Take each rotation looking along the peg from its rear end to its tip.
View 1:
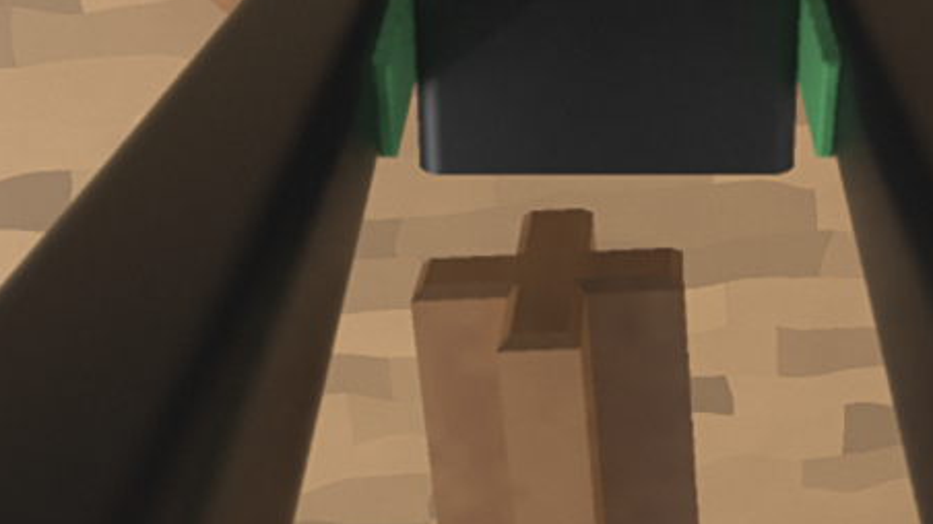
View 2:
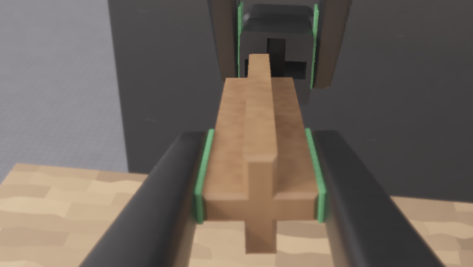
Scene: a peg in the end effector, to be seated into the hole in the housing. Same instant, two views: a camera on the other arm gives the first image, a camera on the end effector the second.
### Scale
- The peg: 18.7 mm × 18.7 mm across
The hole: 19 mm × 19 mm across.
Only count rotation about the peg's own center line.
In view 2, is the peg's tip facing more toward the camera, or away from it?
away
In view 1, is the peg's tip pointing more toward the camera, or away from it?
toward
